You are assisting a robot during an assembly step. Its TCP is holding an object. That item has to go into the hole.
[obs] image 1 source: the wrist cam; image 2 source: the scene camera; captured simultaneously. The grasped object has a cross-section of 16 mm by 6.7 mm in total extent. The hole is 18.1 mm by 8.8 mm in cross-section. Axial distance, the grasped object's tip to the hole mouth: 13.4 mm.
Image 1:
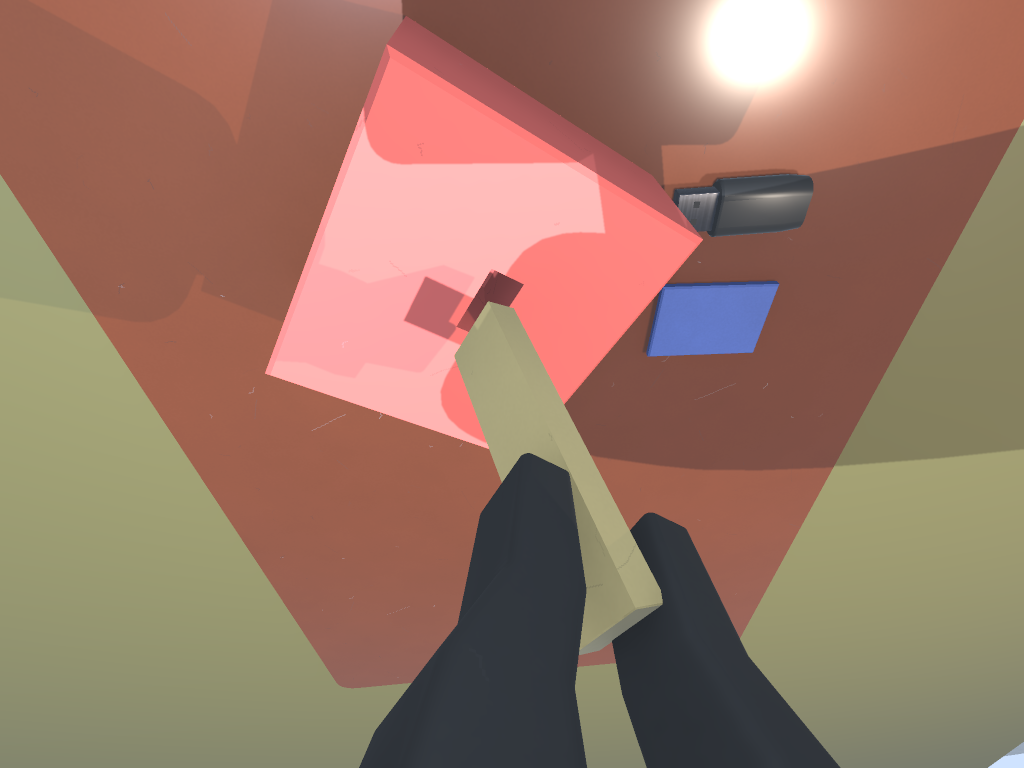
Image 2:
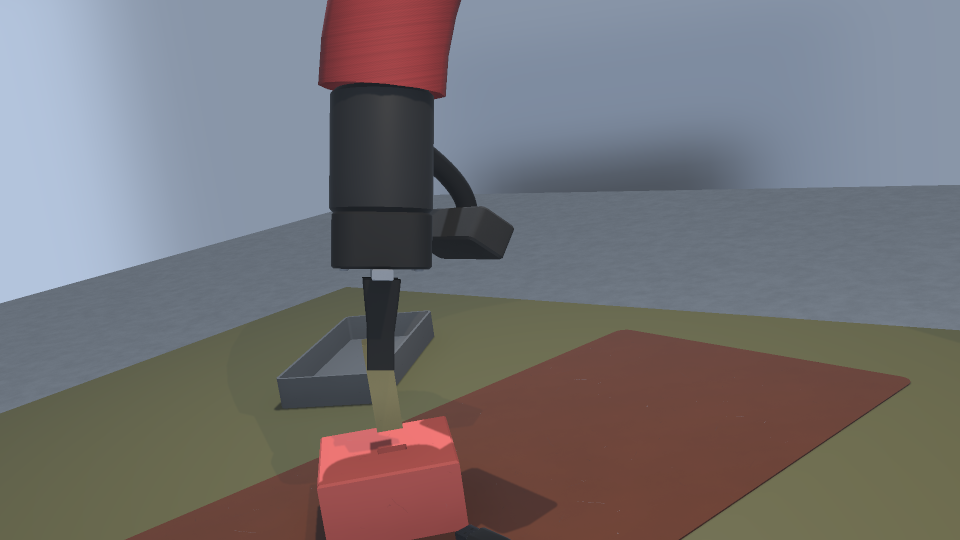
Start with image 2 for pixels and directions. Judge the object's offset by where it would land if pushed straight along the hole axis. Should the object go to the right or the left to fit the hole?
It should go to the left.
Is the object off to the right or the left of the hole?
It's off to the right.
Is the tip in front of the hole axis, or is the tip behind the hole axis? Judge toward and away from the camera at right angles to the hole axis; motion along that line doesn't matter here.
Behind
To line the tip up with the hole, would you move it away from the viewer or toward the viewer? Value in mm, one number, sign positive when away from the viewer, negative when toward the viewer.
-3
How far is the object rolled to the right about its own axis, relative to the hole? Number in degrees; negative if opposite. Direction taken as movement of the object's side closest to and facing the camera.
0
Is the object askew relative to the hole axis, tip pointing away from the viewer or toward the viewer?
Away
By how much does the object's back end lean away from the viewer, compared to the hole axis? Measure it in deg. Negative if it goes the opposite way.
-17
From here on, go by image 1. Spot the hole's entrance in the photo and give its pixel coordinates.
(489, 306)
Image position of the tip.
(483, 331)
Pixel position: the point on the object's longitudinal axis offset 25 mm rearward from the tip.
(521, 418)
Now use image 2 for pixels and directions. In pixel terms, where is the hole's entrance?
(392, 449)
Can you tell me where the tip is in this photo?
(389, 427)
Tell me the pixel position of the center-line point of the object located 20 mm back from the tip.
(385, 401)
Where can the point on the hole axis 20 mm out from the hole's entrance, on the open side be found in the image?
(387, 419)
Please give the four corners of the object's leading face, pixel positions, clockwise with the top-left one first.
(376, 426), (401, 421), (403, 428), (377, 432)
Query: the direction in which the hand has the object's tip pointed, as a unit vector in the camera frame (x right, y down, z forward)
[0.08, 0.86, 0.50]
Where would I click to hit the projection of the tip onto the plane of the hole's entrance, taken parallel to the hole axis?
(392, 447)
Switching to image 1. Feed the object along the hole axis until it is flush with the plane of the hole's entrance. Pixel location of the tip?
(481, 299)
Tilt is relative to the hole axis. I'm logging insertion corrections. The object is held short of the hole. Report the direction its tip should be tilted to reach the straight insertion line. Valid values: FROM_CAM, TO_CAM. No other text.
FROM_CAM
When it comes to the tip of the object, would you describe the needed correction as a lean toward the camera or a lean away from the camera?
Away
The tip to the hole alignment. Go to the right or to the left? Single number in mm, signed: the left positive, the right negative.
-2
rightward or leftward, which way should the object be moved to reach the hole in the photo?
rightward
